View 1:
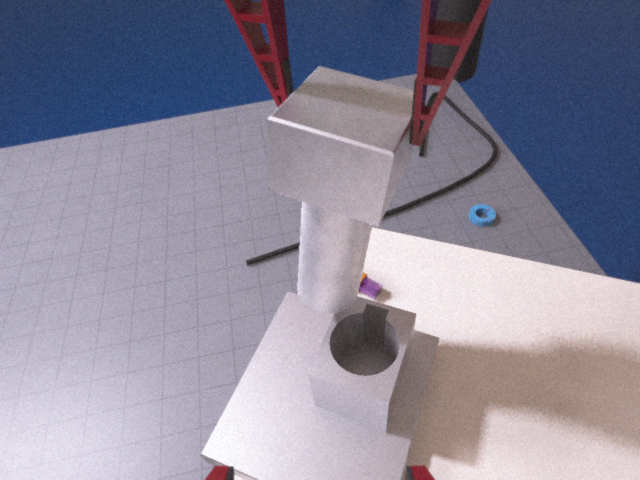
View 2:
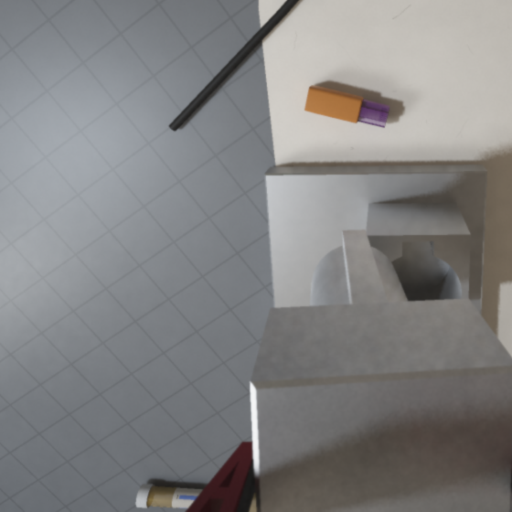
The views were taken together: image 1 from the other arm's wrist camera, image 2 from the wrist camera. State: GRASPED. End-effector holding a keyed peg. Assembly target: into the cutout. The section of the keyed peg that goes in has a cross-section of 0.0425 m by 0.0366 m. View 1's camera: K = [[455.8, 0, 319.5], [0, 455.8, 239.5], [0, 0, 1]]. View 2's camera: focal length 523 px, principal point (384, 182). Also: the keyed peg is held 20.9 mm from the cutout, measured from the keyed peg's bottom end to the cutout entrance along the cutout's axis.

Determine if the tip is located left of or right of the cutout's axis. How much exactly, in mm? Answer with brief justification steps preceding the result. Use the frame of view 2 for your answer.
Tip at (354, 284), cutout at (417, 294)
Gap along the axis ≈ 20.9 mm
Pushed straight in, it lands at (357, 264)
Its miss has a component of 60.2 px left
Scale that way ≈ 2.13 px/mm
Offset = 60.2 / 2.13 = 28.3 mm
So: 28.3 mm left
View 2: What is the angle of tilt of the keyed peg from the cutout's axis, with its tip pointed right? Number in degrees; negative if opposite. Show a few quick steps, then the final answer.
Tip at (354, 284)
50 mm back along its center line: (362, 335)
If it were straight, that would be at (346, 351)
The difference has a component of 16.7 px right
At about 2.99 px/mm, that's 16.7 / 2.99 = 5.6 mm
Its rear end leans asin(5.6 / 50) = 6° that way, so its tip points left
So: -6
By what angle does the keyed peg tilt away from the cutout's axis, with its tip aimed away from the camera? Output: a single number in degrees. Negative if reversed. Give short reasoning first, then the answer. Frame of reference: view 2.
Tip at (354, 284)
50 mm back along its center line: (362, 335)
If it were straight, that would be at (346, 351)
The difference has a component of 14.4 px towards the camera
At about 2.66 px/mm, that's 14.4 / 2.66 = 5.4 mm
Its rear end leans asin(5.4 / 50) = 6° that way, so its tip points away from the camera
So: 6
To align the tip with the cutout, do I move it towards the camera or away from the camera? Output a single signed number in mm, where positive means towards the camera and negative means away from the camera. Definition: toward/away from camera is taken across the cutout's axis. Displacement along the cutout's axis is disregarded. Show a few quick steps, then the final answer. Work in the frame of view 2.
View 2: tip at (354, 284), cutout at (417, 294)
View 1: tip at (327, 289), cutout at (364, 342)
Let g be the gap along the axis, d the offset away from view 2's camera, and s the offset to the right in view 2
s ≈ -28.3 mm
In view 2 it looks -7.4 mm out along the axis: 0.46 g + 0.88 d + 0.11 s = -7.4
In view 1 it looks 31.0 mm out along the axis: 0.47 g - 0.84 d - 0.28 s = 31.0
Solving: g = 20.9 mm, d = -15.8 mm
So: -15.8
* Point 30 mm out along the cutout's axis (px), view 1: (364, 316)
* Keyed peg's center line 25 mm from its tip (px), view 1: (331, 261)
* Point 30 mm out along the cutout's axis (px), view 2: (422, 327)
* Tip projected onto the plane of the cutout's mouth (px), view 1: (329, 307)
